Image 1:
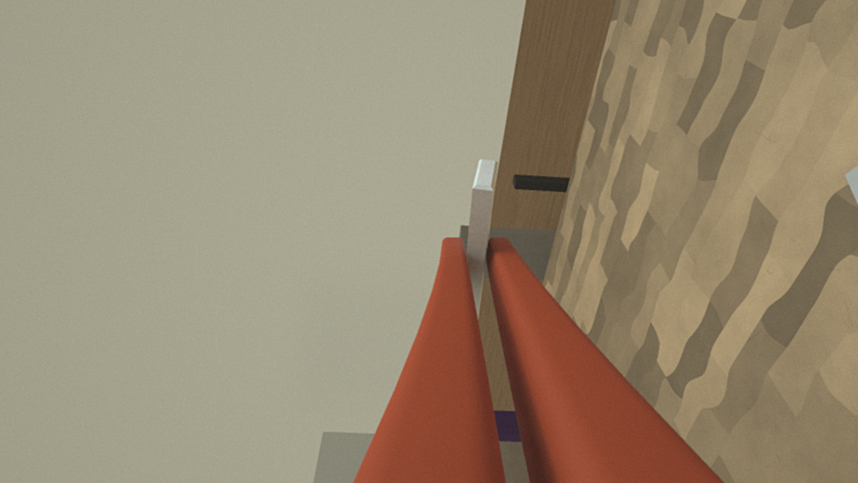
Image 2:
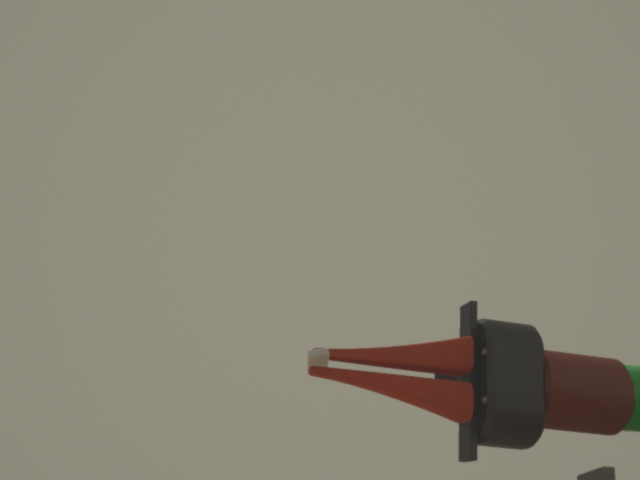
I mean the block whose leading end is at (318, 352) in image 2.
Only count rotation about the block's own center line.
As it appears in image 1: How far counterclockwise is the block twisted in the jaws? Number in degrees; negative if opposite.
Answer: -11
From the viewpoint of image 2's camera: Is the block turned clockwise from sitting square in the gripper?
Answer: No
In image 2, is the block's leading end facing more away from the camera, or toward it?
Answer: Toward
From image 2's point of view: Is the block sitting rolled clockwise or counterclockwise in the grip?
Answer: Counterclockwise
